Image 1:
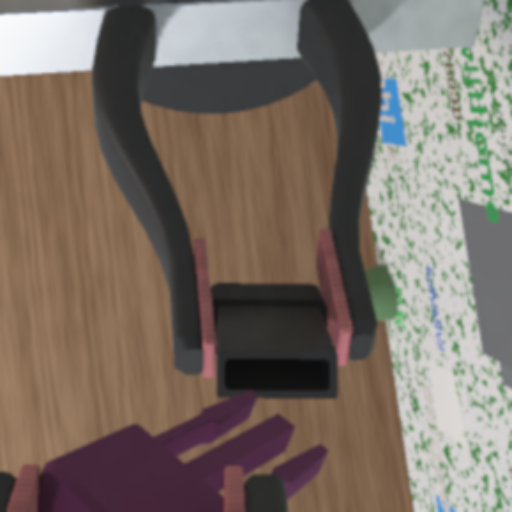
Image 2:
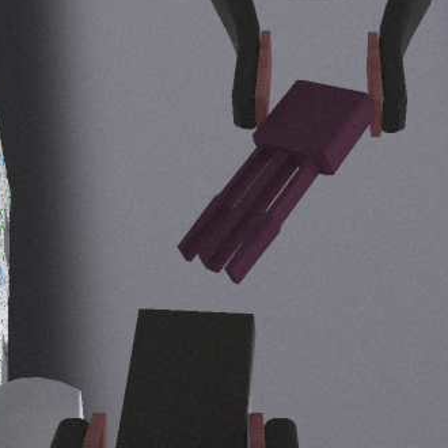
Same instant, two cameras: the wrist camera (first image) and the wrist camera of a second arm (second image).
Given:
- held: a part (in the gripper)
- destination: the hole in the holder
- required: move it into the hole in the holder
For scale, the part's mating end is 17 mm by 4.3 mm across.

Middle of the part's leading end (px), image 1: [283, 431]
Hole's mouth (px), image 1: [277, 374]
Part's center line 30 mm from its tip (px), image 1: [175, 492]
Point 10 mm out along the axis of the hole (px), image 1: [281, 394]
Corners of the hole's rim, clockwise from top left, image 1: [224, 358], [330, 359], [330, 391], [224, 390]
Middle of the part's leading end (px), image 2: [206, 265]
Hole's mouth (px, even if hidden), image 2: [197, 320]
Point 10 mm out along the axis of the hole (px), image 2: [203, 266]
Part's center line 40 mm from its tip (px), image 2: [318, 118]
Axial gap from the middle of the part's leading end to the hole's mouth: 1.3 cm
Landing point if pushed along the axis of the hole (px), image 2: [199, 331]
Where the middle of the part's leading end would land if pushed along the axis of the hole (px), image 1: [278, 403]
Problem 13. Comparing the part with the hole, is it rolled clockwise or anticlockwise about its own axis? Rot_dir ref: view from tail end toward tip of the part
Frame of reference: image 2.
Clockwise
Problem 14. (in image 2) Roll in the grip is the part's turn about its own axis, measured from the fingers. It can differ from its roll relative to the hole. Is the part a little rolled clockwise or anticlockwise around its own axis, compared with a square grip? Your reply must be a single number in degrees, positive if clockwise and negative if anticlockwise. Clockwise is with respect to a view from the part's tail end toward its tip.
25
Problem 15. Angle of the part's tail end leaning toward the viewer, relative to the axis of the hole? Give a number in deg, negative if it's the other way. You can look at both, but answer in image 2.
7
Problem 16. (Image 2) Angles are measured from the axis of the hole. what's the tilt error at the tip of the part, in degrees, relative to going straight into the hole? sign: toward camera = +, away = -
-7°
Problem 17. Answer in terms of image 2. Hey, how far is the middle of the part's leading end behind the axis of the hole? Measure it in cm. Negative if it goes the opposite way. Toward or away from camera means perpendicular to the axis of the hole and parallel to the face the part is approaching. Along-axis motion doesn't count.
0.5
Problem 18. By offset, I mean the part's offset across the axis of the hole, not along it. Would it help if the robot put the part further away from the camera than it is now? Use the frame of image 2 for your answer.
No
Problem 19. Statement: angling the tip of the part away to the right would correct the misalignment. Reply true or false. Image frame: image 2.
true
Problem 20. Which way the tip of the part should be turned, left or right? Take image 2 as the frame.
It should be turned to the right.
